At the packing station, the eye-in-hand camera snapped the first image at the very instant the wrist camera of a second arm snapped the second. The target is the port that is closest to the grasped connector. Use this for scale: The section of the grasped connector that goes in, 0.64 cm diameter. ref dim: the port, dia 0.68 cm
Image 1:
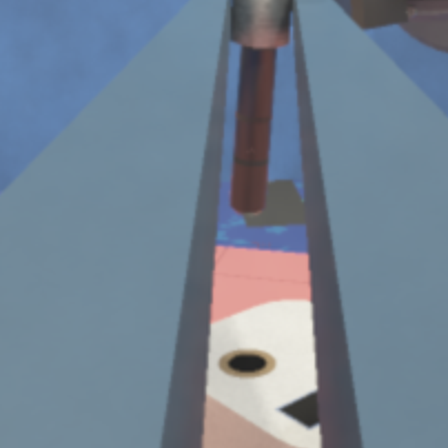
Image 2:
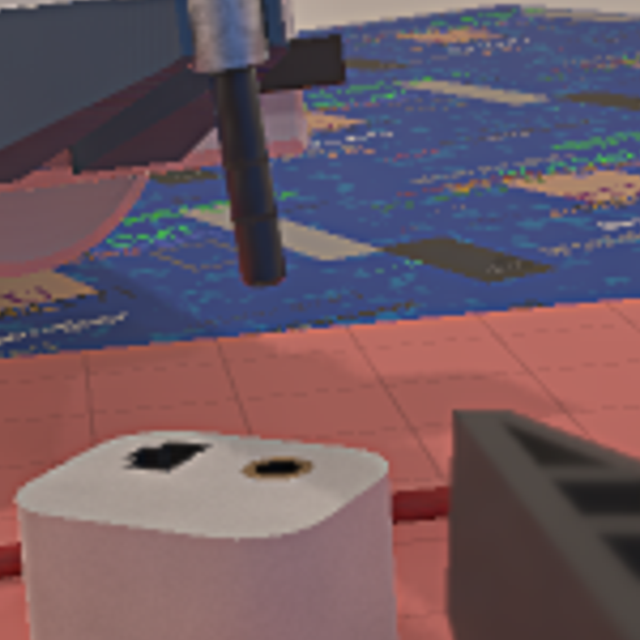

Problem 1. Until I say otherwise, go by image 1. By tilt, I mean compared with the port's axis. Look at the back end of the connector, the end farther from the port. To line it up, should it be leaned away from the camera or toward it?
Away

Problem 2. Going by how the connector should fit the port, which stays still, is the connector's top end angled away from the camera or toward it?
The top end is angled 4 degrees toward the camera.

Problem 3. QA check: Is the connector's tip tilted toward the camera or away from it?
The tip is tilted 4° away from the camera.

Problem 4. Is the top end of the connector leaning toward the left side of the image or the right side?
Right side
